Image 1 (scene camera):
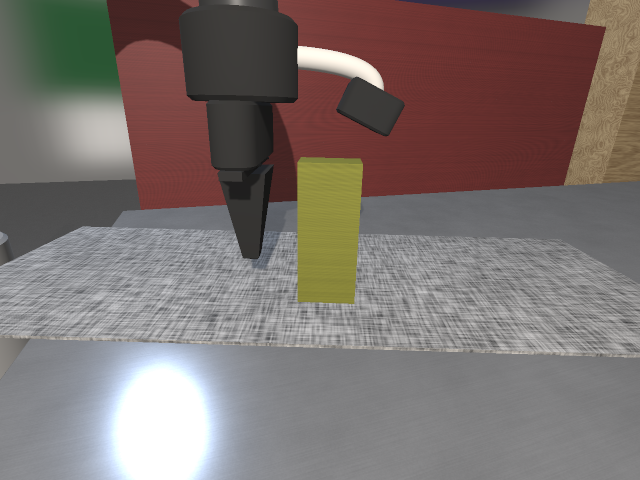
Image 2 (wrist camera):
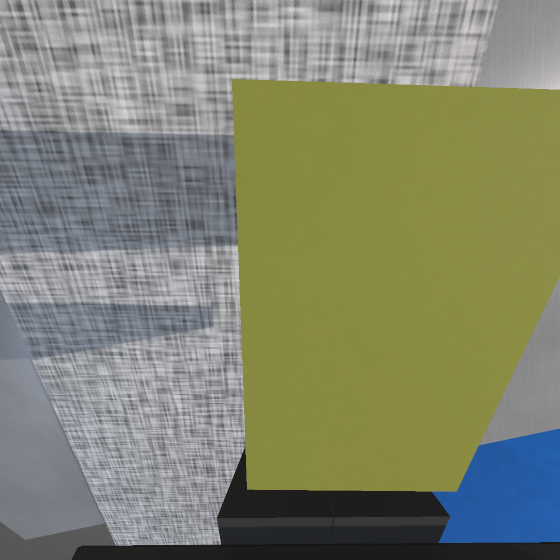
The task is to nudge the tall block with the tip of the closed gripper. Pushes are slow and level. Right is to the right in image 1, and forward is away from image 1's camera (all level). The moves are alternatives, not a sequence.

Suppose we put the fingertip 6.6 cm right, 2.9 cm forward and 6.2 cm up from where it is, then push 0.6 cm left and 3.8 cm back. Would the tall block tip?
Yes.

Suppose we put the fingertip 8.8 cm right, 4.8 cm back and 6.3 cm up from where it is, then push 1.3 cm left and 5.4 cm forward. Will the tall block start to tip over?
Yes

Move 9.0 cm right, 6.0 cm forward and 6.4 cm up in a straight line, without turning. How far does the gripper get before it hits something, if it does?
About 3.3 cm
